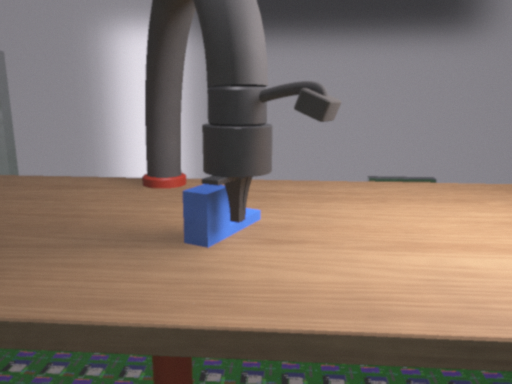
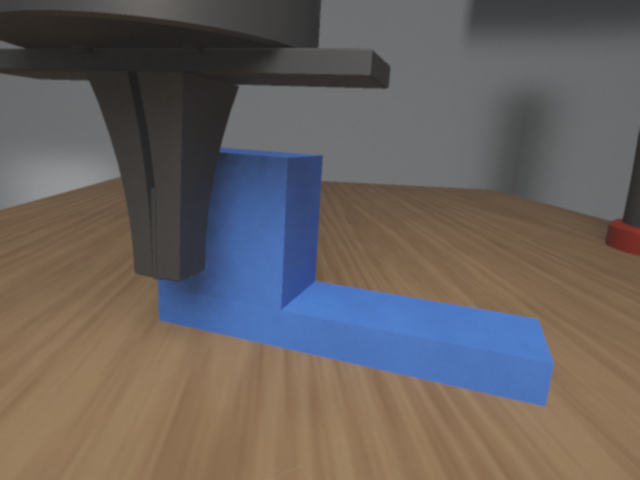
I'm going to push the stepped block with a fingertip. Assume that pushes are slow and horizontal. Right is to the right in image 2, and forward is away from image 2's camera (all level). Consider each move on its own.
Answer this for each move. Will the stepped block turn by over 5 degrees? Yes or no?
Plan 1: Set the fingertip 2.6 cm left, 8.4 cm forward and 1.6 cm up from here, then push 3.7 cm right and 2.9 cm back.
No
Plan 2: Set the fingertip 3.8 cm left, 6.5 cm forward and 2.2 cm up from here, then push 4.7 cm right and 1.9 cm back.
No
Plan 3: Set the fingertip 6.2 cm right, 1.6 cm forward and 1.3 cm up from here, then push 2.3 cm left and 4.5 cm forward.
Yes
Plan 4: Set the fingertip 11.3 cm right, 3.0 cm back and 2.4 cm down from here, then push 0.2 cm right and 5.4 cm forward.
Yes
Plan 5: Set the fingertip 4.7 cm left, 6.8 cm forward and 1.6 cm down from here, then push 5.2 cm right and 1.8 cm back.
No
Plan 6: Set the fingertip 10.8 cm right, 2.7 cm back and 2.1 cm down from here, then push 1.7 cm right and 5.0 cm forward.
Yes
